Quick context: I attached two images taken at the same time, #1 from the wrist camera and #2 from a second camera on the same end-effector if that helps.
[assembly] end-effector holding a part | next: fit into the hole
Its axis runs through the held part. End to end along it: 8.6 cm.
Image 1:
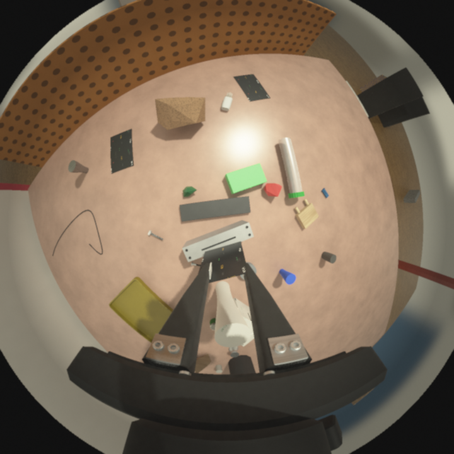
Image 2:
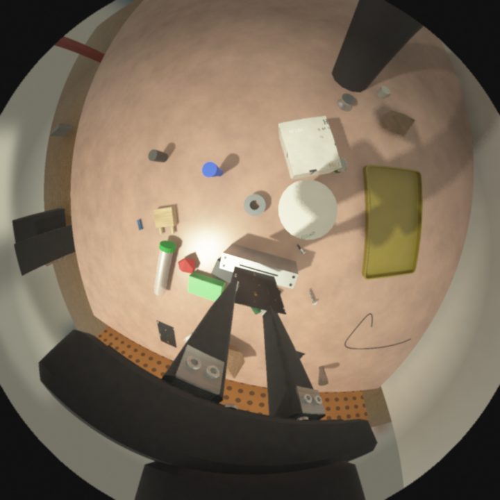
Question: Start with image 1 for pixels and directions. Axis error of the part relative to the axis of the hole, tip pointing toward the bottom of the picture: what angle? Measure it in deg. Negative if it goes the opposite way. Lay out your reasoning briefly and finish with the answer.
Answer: Tip at (222, 246)
50 mm back along its center line: (221, 262)
If it were straight, that would be at (226, 257)
The difference has a component of 5.7 px toward the bottom of the picture
At about 0.83 px/mm, that's 5.7 / 0.83 = 6.9 mm
Its back end leans asin(6.9 / 50) = 8° that way, so its tip points toward the top of the picture
Answer: -8
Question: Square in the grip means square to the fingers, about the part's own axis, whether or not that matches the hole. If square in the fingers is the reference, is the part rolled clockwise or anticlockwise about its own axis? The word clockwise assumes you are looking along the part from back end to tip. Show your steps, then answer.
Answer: Across its tip, its midline runs from (206, 251) to (240, 241)
Square in the fingers, that would run from (204, 246) to (240, 246)
So it's rolled about 17° anticlockwise
Answer: Anticlockwise
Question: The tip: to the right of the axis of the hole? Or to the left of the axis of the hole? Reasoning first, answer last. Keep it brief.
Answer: Tip at (222, 246), hole at (218, 243)
Gap along the axis ≈ 13.6 mm
Pushed straight in, it lands at (221, 244)
Its miss has a component of 3.3 px to the right
Scale that way ≈ 0.66 px/mm
Offset = 3.3 / 0.66 = 5.0 mm
Answer: Right
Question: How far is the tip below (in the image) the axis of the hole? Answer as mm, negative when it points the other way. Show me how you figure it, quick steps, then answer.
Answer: Tip at (222, 246), hole at (218, 243)
Gap along the axis ≈ 13.6 mm
Pushed straight in, it lands at (221, 244)
Its miss has a component of 1.0 px toward the bottom of the picture
Scale that way ≈ 0.64 px/mm
Offset = 1.0 / 0.64 = 1.6 mm
Answer: +1.6
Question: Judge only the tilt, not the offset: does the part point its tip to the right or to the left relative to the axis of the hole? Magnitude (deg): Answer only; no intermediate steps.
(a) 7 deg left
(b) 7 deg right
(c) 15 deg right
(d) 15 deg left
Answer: b
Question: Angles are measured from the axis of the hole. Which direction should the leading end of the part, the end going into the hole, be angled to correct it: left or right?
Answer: left
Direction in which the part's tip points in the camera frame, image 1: [0.00, -0.25, 0.97]
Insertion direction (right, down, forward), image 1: [-0.12, -0.11, 0.99]
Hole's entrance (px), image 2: (258, 270)
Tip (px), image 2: (254, 271)
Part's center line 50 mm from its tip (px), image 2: (255, 289)
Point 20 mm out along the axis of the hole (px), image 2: (256, 276)
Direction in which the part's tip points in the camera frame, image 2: [0.00, -0.25, 0.97]
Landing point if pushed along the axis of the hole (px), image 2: (256, 267)
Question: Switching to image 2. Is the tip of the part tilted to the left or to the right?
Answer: The tip is tilted to the left.
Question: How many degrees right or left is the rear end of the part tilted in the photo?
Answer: 9° right.
